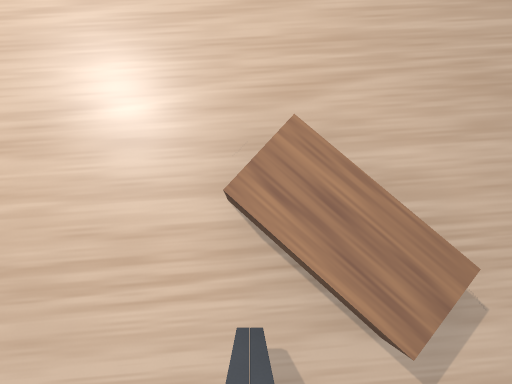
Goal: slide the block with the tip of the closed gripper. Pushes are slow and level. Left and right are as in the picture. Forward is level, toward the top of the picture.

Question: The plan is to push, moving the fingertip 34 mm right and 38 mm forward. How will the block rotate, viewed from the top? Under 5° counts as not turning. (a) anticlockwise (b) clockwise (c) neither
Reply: c

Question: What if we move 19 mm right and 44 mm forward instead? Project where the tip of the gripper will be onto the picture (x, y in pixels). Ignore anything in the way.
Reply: (294, 230)
